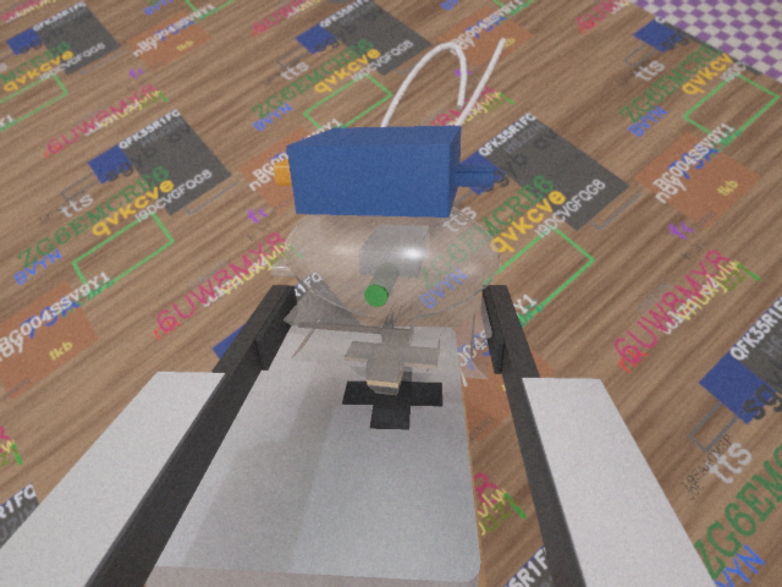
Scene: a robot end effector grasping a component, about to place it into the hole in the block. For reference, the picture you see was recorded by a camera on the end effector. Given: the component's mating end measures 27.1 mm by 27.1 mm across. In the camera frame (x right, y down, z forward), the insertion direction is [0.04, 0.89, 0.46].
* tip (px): (393, 373)
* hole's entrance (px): (393, 392)
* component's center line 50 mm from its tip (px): (385, 212)
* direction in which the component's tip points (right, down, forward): [0.04, 0.89, 0.46]
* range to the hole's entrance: 13.3 cm
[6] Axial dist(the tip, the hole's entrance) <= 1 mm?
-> no
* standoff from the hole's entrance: 4 mm
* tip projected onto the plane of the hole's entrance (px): (394, 384)
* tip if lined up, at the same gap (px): (392, 381)
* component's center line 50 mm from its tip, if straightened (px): (386, 212)
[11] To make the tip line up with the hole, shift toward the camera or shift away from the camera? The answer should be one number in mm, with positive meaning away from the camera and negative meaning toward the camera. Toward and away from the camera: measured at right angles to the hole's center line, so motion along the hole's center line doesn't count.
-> -4
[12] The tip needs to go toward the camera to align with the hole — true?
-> yes
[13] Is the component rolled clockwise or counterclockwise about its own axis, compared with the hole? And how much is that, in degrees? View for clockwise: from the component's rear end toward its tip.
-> clockwise, 8 degrees
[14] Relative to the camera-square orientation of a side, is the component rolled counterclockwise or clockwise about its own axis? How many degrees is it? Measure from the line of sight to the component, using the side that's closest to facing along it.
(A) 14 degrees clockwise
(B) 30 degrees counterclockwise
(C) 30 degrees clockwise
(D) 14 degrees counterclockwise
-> A
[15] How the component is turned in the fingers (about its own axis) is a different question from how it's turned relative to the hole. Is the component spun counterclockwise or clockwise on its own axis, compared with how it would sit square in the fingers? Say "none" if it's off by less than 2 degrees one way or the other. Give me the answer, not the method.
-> clockwise
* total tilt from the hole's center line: 0 degrees
